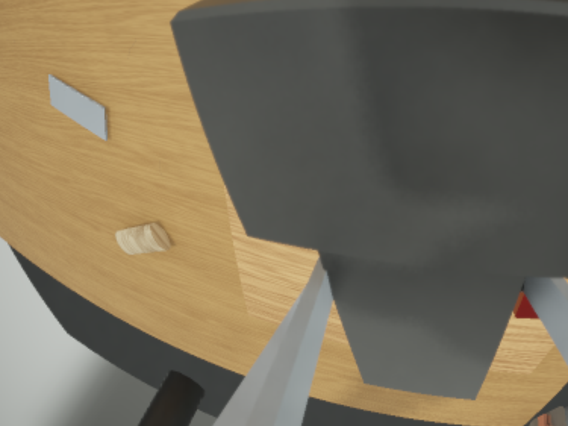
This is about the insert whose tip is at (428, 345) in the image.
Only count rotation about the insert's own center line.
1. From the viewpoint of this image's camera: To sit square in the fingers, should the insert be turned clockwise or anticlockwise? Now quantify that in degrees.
anticlockwise, 12.6°
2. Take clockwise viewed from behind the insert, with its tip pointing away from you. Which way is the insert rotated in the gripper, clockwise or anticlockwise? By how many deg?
clockwise, 12.6°
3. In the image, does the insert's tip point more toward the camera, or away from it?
away
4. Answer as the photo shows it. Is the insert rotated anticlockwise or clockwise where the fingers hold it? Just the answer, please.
clockwise
